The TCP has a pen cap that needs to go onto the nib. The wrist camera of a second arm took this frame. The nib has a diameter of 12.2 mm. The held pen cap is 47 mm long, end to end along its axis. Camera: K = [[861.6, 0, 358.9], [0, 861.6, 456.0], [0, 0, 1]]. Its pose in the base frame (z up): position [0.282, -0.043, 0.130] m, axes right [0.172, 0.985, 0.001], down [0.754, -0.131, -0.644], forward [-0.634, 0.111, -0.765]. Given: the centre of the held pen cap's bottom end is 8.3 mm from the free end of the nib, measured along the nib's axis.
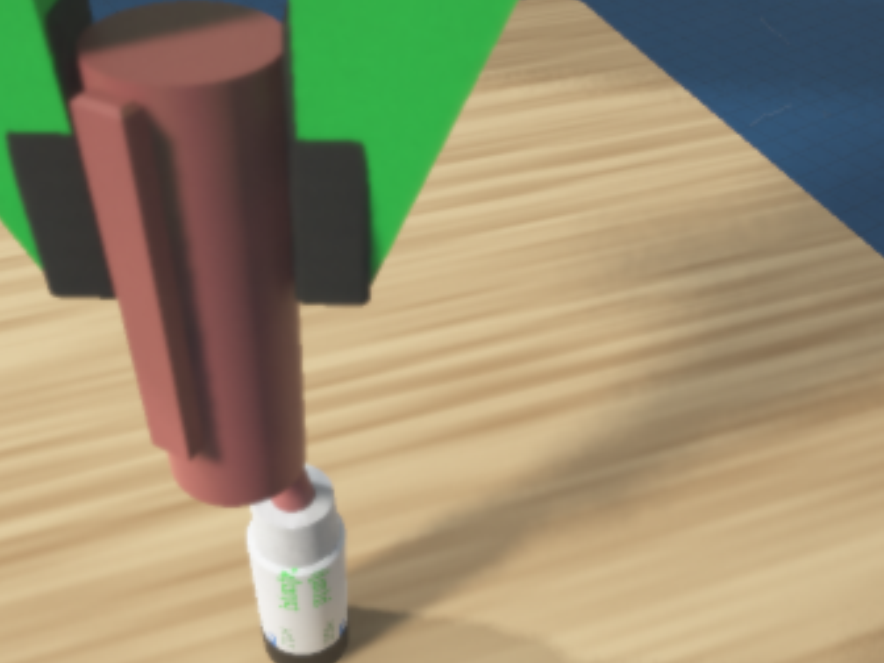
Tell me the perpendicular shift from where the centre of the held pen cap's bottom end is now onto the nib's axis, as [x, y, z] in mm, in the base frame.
[-4.2, 6.0, 0.0]

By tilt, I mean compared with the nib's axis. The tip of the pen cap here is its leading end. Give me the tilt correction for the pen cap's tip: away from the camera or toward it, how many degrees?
Away from the camera, 2°

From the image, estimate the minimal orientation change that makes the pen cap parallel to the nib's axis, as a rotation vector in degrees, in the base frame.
[1, 2, 0]

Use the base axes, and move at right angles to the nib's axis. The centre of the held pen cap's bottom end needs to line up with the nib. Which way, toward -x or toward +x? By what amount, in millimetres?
-x, 4.2 mm

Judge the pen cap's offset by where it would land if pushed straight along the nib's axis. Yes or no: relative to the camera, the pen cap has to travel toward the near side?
No

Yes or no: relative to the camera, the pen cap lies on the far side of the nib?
No
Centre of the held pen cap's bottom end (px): [238, 456]
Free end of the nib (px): [290, 467]
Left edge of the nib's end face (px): [275, 469]
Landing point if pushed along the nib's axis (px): [246, 499]
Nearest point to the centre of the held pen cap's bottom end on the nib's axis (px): [285, 423]
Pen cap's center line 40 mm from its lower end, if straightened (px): [186, 137]
